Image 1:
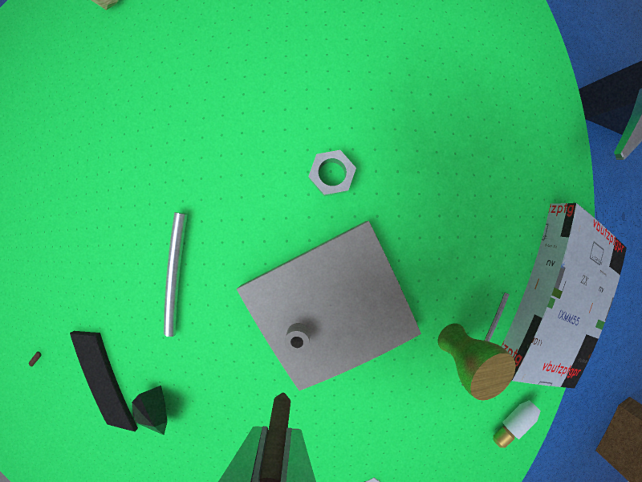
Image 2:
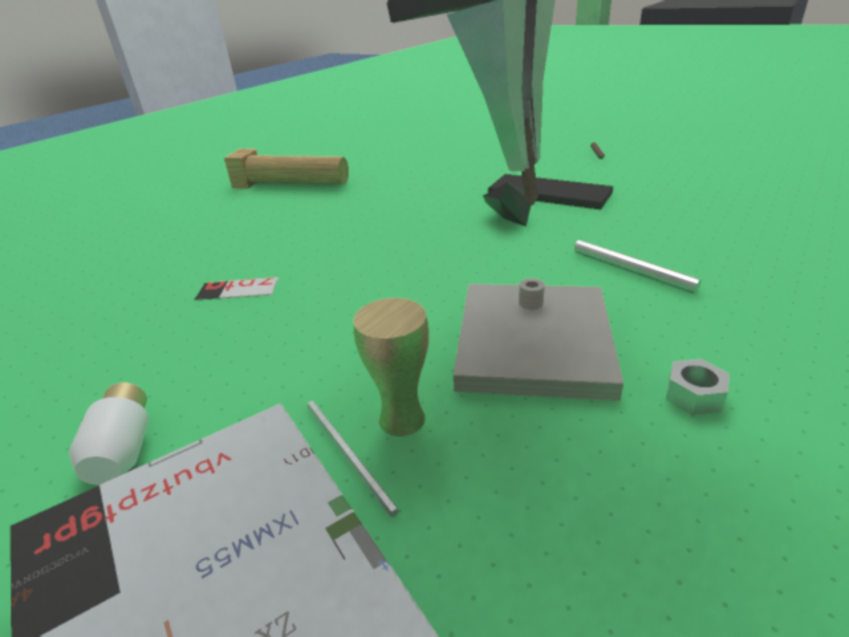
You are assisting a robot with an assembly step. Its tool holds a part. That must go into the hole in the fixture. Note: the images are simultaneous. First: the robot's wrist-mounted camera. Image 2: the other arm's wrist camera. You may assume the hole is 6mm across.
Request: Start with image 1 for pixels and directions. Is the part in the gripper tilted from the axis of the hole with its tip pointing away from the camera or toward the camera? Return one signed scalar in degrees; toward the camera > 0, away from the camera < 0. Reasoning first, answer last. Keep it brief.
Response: If it were straight, the part would be seen about 37° from end-on
It's seen about 47° from end-on
Its rear end leans 47 - 37 = 10° away from the camera, so its tip points toward the camera
Answer: 10
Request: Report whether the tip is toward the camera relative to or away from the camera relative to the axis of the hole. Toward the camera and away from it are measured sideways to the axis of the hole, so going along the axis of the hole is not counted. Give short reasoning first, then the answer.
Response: Image 1: tip at x=283, y=393, hole at x=296, y=342
Image 2: tip at x=532, y=204, hole at x=532, y=284
Let g be the gap along the axis, d the offset away from image 1's camera, and s the offset to the right in image 1
s ≈ -1.2 mm
In image 1 it looks 18.9 mm out along the axis: 0.44 g + 0.9 d + 0.01 s = 18.9
In image 2 it looks 33.5 mm out along the axis: 0.86 g + 0.3 d - 0.4 s = 33.5
Solving: g = 37.5 mm, d = 2.7 mm
Answer: Away
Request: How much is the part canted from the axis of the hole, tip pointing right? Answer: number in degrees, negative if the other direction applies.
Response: -2
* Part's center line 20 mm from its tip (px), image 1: x=276, y=440
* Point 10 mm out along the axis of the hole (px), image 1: x=295, y=352
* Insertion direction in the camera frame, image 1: [0.00, -0.08, 1.00]
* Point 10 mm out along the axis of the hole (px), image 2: x=533, y=264
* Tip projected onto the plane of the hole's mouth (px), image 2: x=528, y=281
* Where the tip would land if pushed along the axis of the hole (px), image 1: x=293, y=347
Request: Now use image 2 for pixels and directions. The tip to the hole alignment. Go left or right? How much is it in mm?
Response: 1.7 mm right
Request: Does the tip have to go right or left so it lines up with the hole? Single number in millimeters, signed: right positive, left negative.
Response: 1.7
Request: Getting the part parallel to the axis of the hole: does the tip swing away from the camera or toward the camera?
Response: Away
